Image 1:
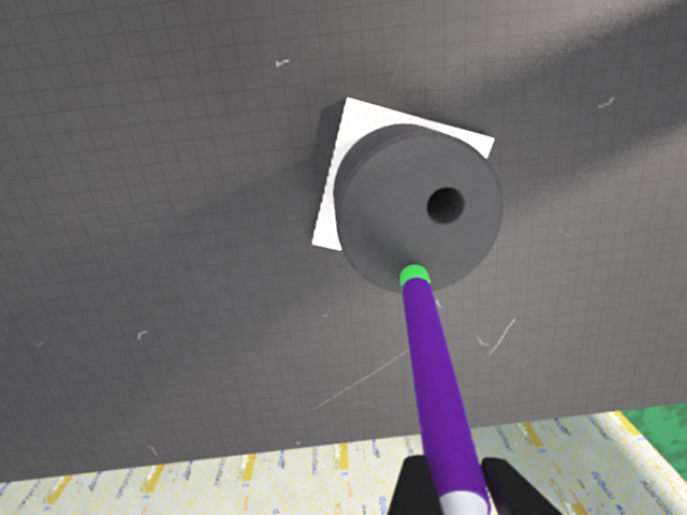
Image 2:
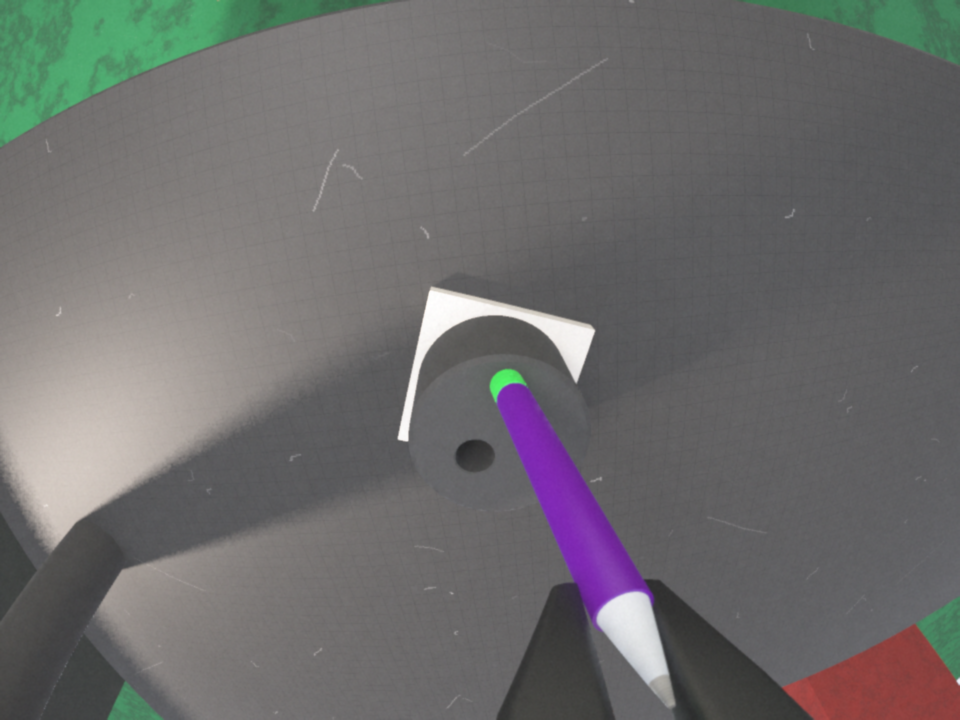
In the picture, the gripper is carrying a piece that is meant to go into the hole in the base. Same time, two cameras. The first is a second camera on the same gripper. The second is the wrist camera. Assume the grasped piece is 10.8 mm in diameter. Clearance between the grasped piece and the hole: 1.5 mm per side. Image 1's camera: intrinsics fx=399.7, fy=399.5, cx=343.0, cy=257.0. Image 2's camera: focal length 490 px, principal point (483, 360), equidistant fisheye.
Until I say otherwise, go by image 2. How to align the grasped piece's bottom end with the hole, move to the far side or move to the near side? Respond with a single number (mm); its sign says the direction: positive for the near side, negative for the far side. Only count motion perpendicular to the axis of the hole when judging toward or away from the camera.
-26.9
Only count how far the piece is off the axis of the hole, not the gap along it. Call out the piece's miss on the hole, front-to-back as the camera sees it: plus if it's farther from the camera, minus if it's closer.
-26.9 mm
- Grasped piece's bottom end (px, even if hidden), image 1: (413, 276)
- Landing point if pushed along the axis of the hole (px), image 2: (506, 383)
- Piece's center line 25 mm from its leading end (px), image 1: (420, 309)
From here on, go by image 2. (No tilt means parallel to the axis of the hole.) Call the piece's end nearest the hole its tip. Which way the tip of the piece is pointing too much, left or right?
It points too much to the left.
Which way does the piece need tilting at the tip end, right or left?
Right
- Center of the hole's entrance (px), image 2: (475, 457)
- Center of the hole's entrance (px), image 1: (445, 206)
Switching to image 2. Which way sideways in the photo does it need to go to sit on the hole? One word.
left
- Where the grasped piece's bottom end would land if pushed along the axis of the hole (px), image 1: (413, 275)
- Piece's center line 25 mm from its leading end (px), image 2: (524, 419)
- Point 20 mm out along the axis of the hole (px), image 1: (463, 222)
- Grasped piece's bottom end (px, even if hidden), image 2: (506, 383)
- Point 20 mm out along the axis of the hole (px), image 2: (477, 492)
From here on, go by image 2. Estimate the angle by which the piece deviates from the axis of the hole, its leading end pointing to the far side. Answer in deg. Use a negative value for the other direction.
+1
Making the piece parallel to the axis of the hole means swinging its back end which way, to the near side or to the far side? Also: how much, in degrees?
1 degree to the far side
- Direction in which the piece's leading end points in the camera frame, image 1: [0.07, -0.40, 0.91]
